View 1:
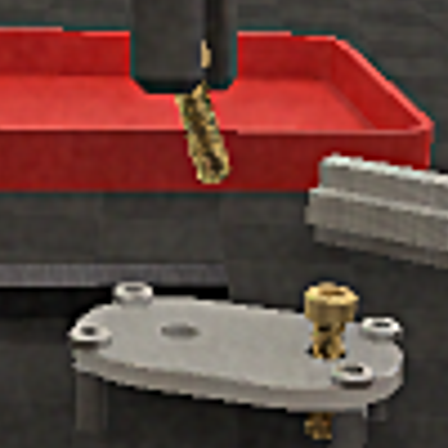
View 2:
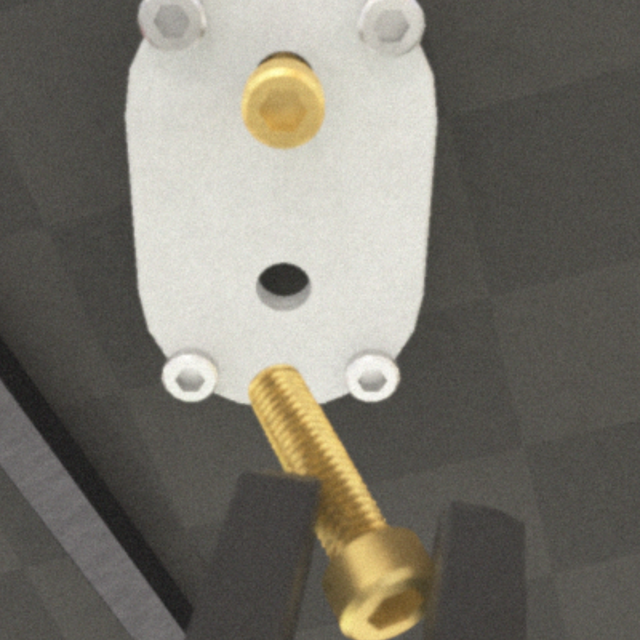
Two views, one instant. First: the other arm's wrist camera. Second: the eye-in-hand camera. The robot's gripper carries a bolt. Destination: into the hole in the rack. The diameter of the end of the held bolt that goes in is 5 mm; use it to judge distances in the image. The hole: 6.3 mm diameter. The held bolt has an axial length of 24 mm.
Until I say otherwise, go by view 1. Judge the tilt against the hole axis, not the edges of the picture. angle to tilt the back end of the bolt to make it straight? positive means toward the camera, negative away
-19°
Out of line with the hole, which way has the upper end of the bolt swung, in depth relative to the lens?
Toward the lens
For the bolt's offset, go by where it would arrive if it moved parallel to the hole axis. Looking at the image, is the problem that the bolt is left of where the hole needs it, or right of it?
It's right of it.
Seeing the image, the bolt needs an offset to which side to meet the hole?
The left
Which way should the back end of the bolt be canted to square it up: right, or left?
It should be canted right.
